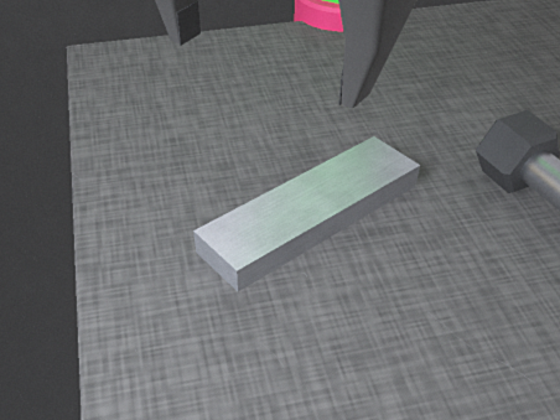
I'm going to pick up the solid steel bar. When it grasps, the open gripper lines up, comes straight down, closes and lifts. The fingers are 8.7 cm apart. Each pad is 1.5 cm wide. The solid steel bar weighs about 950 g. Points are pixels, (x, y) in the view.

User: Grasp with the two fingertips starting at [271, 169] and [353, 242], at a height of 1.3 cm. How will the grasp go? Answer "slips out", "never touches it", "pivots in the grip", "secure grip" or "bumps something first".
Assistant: secure grip
